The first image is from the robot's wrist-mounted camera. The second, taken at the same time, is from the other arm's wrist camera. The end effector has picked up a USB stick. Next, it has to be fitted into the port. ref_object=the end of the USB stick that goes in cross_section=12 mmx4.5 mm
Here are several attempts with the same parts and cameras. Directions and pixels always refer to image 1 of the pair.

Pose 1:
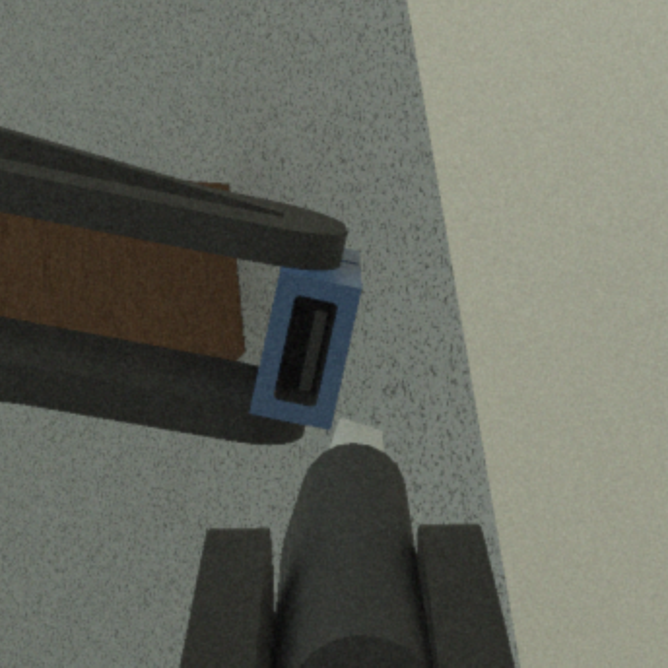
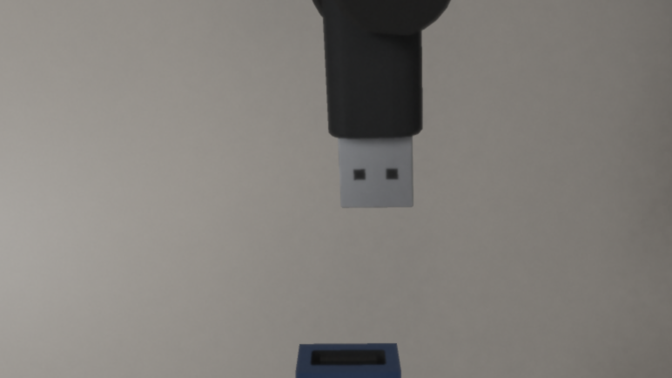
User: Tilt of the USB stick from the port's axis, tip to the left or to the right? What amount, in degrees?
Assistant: 0.2° left
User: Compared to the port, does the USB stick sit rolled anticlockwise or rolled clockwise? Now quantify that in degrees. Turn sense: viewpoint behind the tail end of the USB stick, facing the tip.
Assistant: 5.9° clockwise
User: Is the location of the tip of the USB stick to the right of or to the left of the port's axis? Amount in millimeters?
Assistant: 5 mm right

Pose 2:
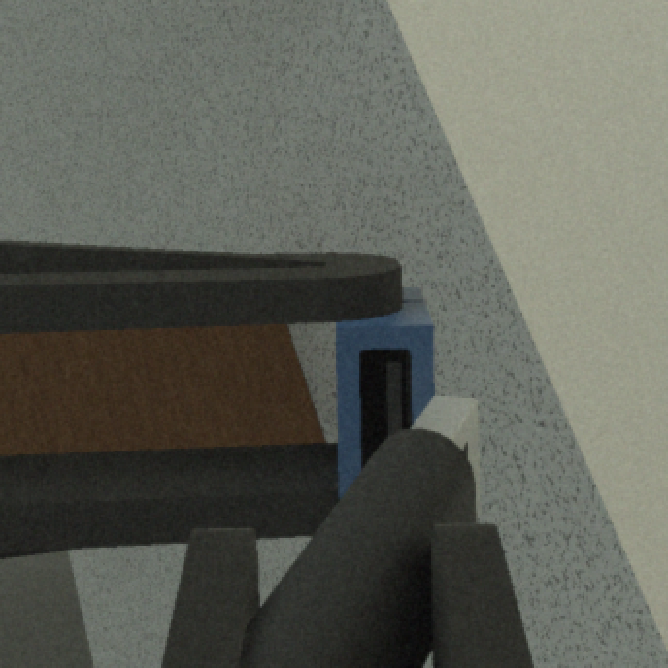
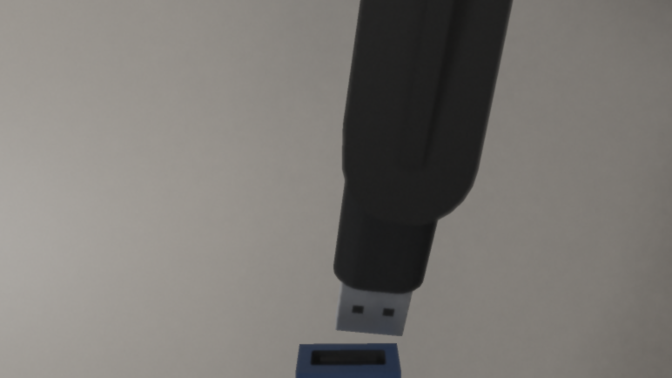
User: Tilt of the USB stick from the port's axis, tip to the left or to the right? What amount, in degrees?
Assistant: 19.7° right
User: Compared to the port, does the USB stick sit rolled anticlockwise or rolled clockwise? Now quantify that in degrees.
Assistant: 0.0°
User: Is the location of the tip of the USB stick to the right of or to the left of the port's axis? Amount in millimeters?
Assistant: 6 mm right

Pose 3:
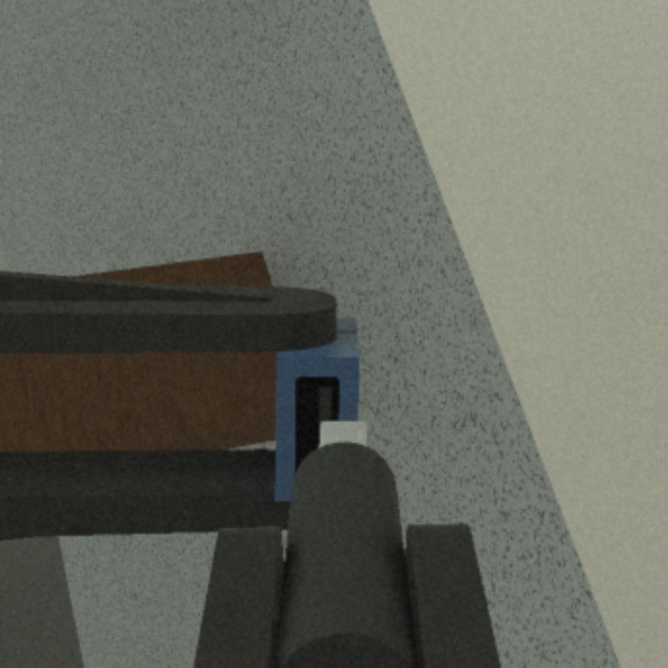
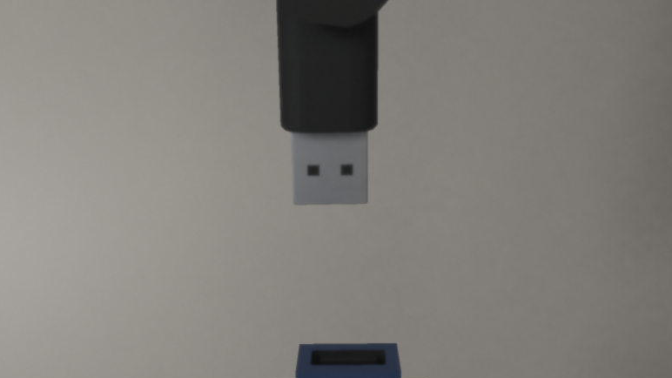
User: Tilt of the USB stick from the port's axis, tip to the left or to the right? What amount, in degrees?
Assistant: 0.3° right
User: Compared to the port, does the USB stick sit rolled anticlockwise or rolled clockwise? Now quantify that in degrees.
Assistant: 1.8° anticlockwise
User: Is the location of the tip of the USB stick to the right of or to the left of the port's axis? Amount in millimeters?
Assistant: 3 mm right

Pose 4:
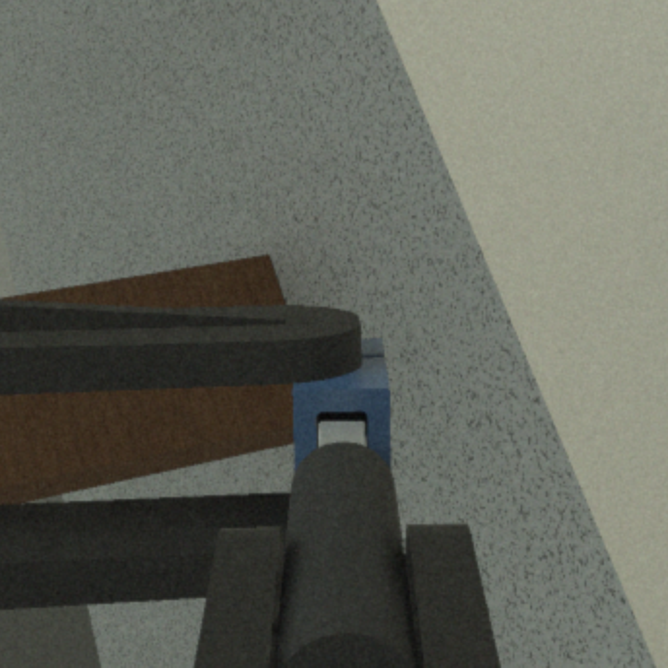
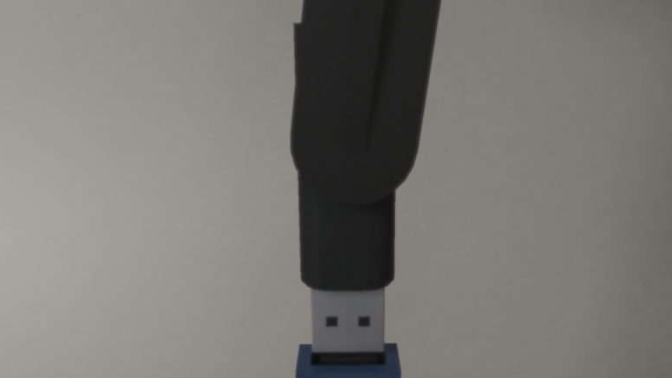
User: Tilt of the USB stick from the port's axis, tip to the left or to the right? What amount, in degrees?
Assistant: 0.0°
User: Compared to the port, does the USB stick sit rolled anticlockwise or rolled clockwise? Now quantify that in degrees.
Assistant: 0.0°
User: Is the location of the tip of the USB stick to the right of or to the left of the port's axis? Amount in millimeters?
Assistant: 0 mm

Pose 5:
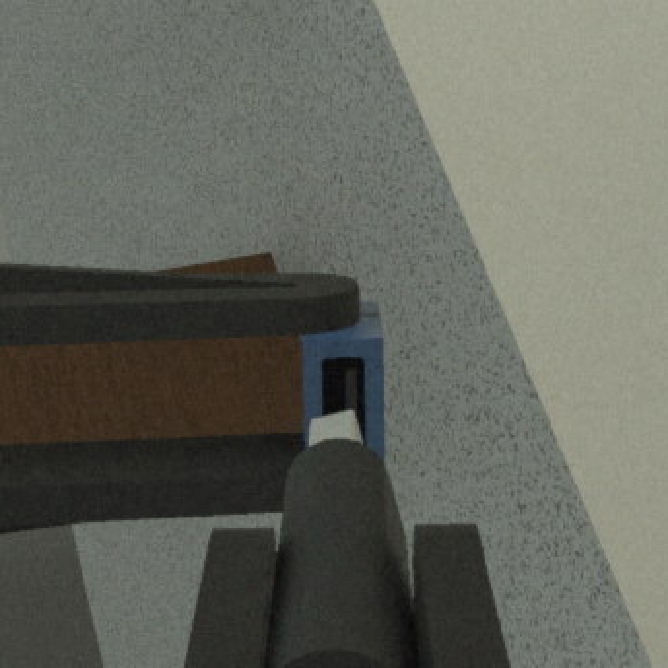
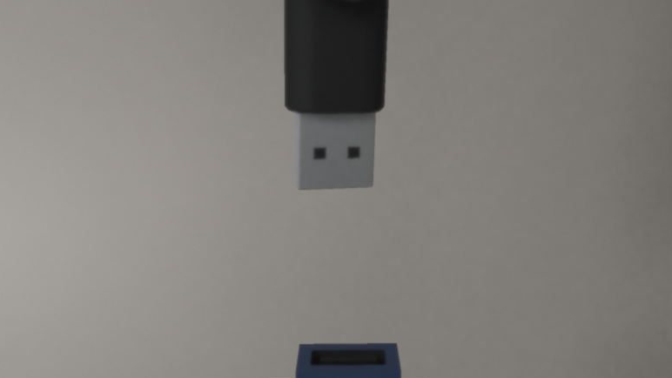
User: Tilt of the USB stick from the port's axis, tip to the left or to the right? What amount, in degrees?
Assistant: 0.7° right
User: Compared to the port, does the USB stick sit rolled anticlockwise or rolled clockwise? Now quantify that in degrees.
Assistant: 13.4° anticlockwise
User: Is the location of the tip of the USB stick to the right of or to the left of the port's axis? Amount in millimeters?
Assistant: 0 mm

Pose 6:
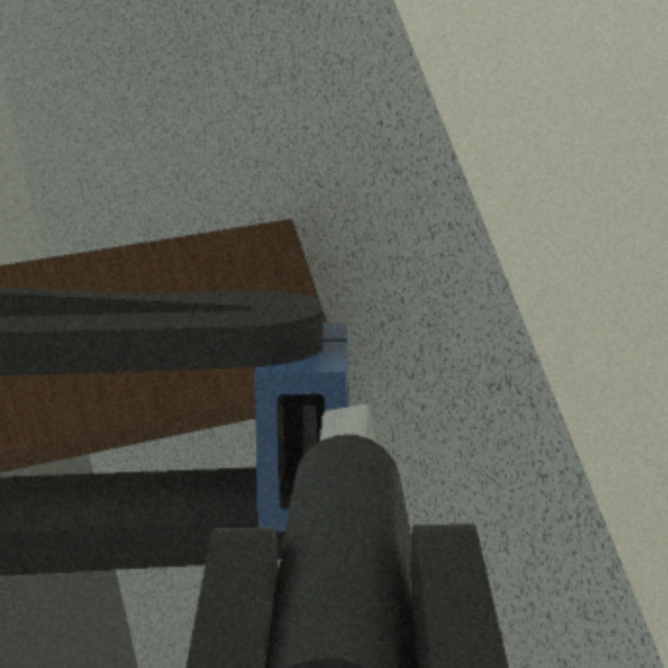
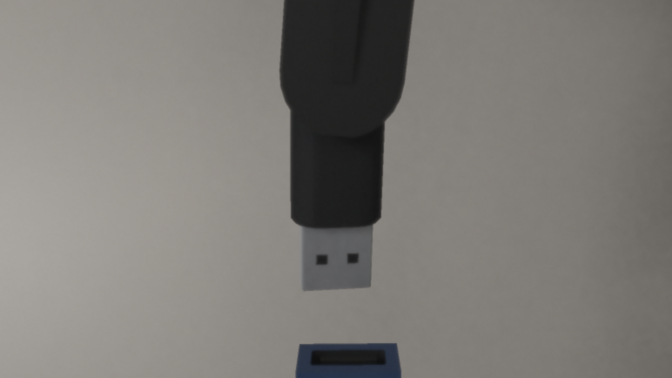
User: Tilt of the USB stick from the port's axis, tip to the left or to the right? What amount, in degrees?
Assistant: 1.1° right
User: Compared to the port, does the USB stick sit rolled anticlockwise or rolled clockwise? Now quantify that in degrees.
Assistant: 9.6° anticlockwise
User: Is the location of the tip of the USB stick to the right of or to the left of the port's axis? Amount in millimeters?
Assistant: 6 mm right
